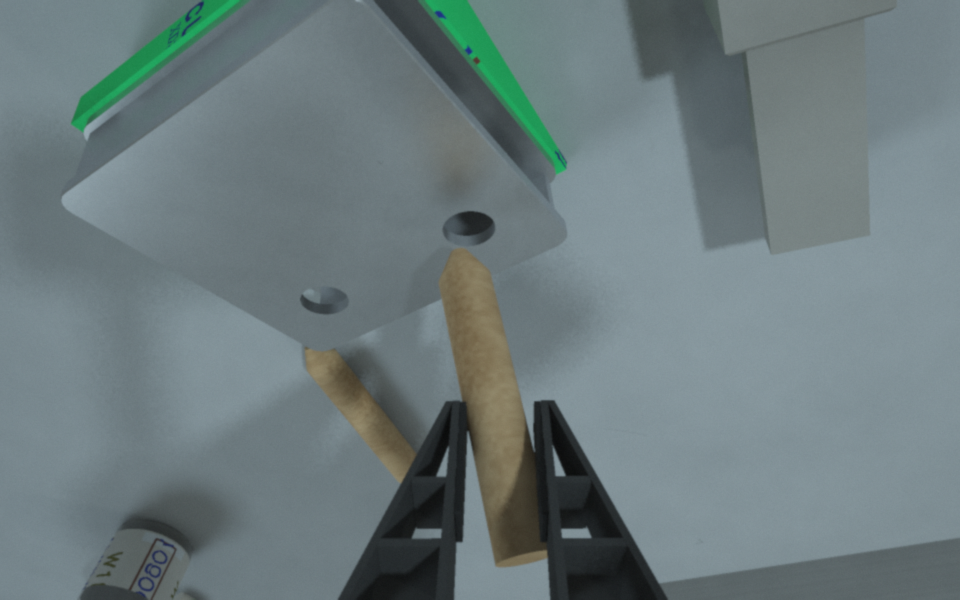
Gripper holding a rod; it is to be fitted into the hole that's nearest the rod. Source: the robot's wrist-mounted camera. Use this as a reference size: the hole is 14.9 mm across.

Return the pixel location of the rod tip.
[458, 252]
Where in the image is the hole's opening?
[469, 229]
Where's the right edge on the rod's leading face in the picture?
[467, 251]
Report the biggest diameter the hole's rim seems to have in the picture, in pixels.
53 px
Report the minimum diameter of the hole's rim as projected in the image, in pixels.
35 px
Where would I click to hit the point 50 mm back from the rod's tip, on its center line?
[497, 428]
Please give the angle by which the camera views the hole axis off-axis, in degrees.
49 deg
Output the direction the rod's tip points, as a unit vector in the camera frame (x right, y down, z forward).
[-0.20, -0.86, 0.48]
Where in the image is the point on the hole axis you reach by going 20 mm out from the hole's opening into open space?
[474, 286]
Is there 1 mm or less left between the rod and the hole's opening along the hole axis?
No
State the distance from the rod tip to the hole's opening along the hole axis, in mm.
10.3 mm
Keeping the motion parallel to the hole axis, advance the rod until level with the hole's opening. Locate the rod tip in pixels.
[456, 223]
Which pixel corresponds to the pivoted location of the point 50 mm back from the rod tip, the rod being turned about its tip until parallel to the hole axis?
[471, 422]
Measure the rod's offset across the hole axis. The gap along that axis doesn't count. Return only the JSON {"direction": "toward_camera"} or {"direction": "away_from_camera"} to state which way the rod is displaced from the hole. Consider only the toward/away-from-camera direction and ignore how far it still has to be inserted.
{"direction": "toward_camera"}
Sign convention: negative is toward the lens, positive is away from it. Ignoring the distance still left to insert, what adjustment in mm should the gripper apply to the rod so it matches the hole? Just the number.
2.7
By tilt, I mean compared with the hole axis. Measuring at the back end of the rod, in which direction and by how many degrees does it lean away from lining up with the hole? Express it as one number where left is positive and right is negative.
-7°
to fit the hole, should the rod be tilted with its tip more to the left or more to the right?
right
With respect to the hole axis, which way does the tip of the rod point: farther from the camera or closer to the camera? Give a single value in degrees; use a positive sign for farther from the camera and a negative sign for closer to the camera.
-7
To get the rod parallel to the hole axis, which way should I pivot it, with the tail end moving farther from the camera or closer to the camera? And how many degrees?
Closer, 7 deg
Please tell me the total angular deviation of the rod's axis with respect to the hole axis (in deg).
10 deg
